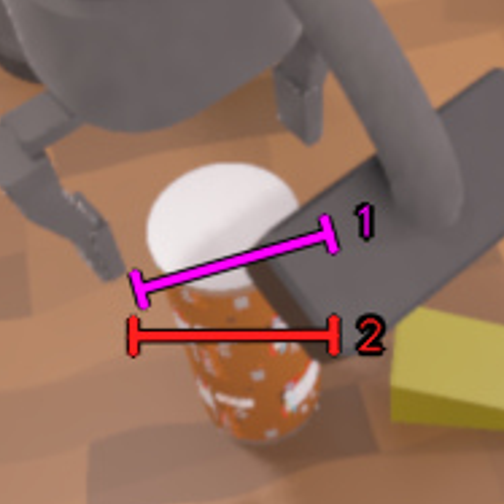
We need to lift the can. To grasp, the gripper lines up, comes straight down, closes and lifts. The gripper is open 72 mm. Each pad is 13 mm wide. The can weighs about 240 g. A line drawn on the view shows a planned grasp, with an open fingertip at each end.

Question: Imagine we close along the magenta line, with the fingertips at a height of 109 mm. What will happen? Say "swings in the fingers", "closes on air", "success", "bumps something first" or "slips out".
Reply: success
